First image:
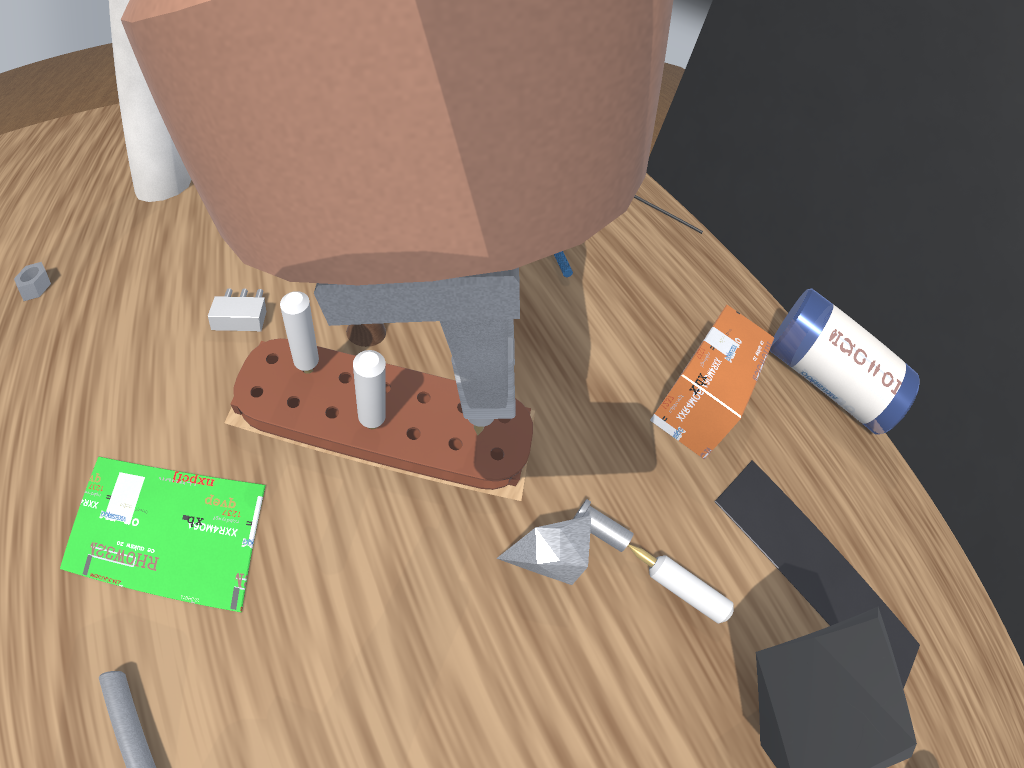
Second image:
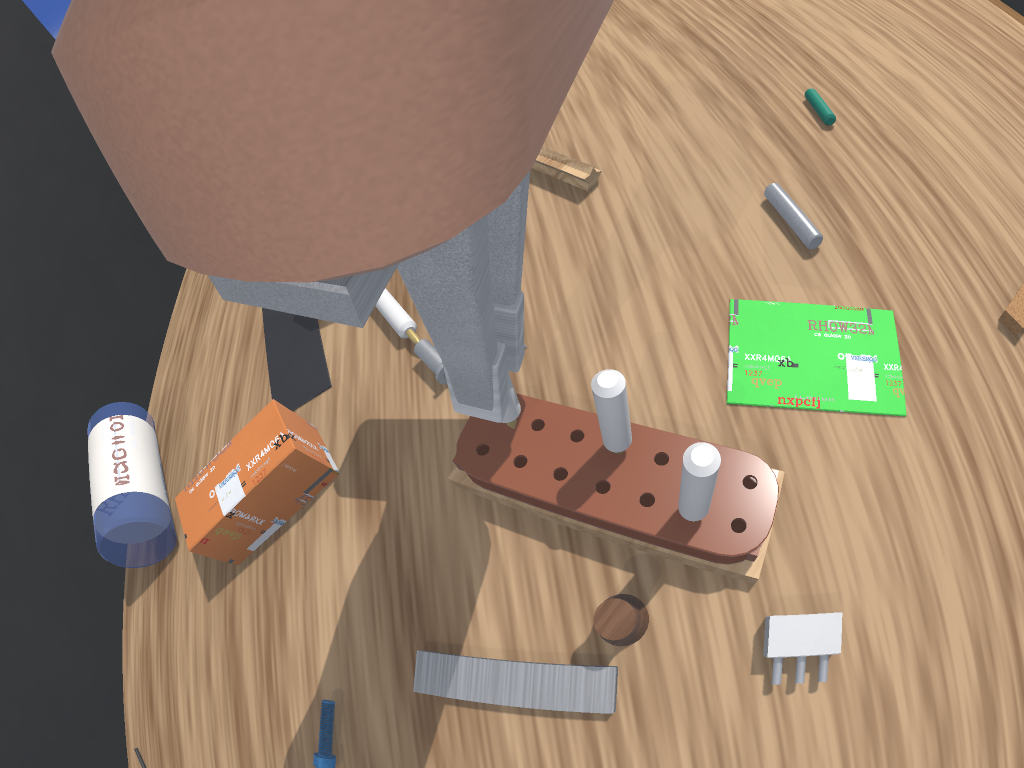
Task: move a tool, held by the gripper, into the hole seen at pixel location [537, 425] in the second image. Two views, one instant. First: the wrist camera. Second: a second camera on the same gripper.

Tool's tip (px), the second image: [514, 428]
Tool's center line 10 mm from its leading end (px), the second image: [508, 416]
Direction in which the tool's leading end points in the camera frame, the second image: [0.18, 0.51, 0.84]
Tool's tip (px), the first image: [477, 434]
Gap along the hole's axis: 2 mm
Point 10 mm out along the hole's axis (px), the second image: [532, 410]
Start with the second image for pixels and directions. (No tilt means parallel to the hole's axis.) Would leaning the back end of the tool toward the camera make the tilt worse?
Yes
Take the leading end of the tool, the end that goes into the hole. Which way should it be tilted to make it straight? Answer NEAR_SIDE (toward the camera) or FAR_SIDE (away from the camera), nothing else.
NEAR_SIDE
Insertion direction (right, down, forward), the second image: [0.25, 0.57, 0.78]
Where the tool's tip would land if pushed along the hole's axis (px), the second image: [515, 430]
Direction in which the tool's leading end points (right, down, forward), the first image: [-0.13, 0.57, 0.81]
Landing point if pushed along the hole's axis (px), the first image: [477, 436]
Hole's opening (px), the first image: [455, 443]
